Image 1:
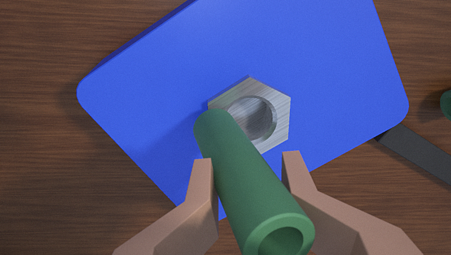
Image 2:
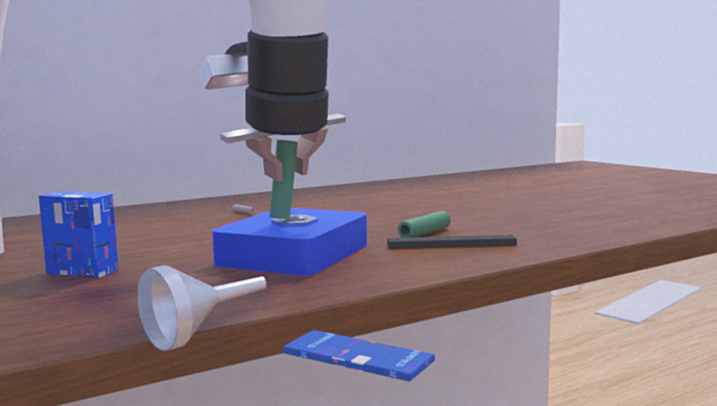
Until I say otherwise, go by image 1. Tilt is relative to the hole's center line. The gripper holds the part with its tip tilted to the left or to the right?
The tip is tilted to the left.
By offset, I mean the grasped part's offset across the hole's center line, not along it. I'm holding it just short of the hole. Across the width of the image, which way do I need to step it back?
To the right.
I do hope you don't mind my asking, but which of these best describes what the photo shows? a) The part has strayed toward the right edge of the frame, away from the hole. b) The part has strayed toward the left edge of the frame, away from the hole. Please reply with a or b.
b
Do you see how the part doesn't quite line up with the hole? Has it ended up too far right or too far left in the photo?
It's ended up too far left.
